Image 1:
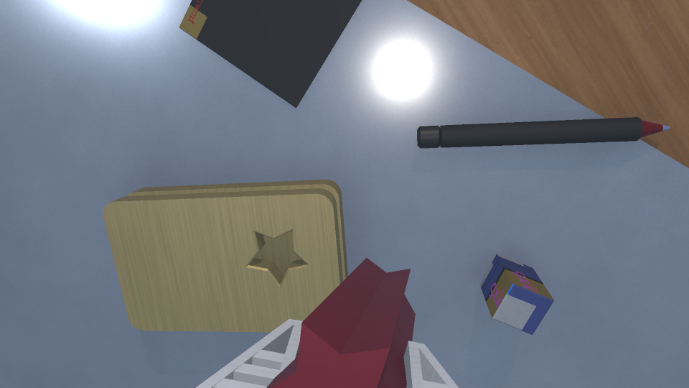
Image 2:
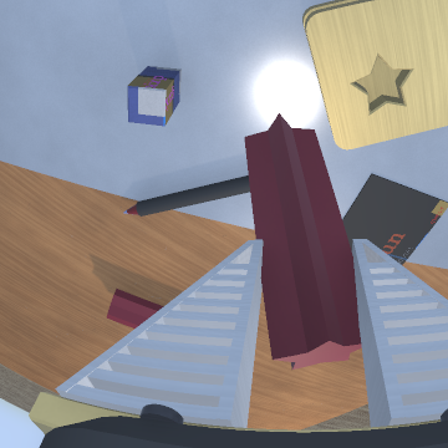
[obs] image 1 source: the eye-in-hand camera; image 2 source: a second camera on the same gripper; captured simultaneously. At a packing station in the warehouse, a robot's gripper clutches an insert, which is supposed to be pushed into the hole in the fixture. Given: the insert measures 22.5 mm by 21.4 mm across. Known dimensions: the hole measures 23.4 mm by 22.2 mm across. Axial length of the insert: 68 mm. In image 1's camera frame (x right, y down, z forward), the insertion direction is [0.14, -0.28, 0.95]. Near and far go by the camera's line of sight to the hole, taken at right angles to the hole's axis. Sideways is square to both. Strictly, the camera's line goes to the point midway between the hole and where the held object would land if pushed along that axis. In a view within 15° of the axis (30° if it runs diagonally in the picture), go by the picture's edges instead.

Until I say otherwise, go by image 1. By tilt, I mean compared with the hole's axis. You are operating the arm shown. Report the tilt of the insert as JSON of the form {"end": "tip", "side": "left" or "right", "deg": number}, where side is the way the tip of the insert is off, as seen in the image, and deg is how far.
{"end": "tip", "side": "right", "deg": 9}
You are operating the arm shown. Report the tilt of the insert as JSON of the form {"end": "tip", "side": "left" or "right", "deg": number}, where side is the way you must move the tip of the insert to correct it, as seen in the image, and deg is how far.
{"end": "tip", "side": "left", "deg": 9}
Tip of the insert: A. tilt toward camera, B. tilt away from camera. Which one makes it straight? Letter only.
A
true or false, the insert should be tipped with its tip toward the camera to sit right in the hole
true
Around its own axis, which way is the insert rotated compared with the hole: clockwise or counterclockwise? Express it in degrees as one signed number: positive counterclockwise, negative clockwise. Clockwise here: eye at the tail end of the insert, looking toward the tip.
-14
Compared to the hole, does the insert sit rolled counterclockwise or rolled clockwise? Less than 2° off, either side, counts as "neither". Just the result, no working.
clockwise
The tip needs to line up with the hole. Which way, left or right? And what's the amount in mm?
38 mm left
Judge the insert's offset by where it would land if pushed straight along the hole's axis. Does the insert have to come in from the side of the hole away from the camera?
No
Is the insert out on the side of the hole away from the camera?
No
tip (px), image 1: (381, 293)
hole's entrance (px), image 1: (275, 256)
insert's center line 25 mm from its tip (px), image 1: (370, 315)
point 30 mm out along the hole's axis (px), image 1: (249, 295)
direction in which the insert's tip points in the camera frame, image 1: [0.20, -0.01, 0.98]
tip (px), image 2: (279, 141)
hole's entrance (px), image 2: (384, 85)
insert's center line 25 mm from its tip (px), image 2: (292, 202)
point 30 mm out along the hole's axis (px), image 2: (408, 118)
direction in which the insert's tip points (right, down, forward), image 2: [-0.14, -0.74, 0.66]
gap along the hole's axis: 27 mm
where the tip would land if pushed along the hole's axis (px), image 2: (279, 109)
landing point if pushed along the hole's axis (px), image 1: (385, 257)
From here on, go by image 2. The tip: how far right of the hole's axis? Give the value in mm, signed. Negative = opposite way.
-41
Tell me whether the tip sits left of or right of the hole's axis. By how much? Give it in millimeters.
41 mm left
